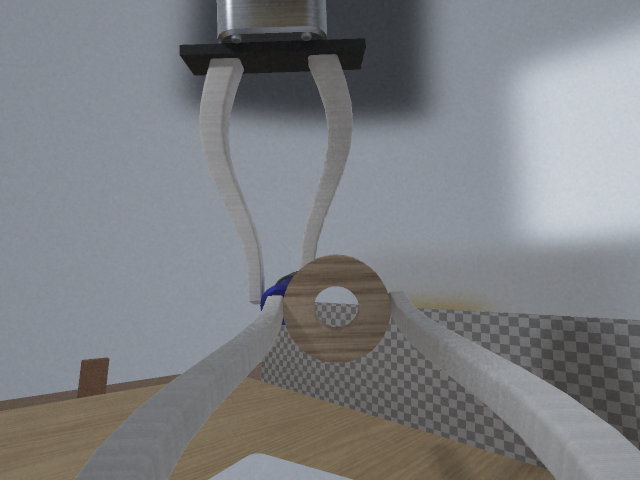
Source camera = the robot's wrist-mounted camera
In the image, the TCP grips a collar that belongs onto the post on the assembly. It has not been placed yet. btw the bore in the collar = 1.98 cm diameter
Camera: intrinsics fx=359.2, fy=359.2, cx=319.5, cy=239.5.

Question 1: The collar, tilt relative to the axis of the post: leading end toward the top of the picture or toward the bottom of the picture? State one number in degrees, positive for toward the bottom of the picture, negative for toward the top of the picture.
-4

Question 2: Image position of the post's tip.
(279, 305)

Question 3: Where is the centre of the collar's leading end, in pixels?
(336, 305)

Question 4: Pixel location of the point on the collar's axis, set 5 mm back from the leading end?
(336, 307)

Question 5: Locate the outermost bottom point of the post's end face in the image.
(279, 321)

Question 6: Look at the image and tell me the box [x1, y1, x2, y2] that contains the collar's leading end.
[286, 254, 387, 355]

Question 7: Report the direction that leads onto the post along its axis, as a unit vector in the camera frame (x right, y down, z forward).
[0.00, 0.05, 1.00]

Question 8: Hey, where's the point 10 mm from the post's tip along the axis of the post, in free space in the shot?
(277, 308)

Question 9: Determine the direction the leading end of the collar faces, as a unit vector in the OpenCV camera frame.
[0.06, -0.01, 1.00]

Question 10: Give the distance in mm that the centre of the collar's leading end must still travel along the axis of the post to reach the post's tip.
Can't tell exactly when looking along the axis: about 3 to 21 mm. A look from the side would help.

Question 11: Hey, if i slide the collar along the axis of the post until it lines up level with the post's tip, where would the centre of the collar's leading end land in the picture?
(335, 303)
